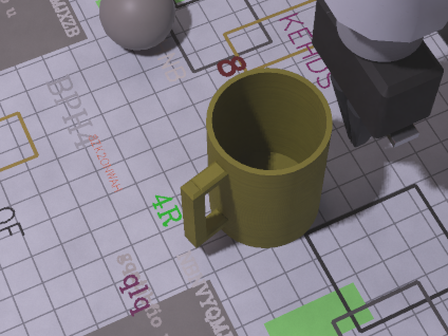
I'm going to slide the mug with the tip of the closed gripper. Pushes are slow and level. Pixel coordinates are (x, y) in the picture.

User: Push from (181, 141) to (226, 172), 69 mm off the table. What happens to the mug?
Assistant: It slides, and turns counterclockwise by about 30° (seen from above).
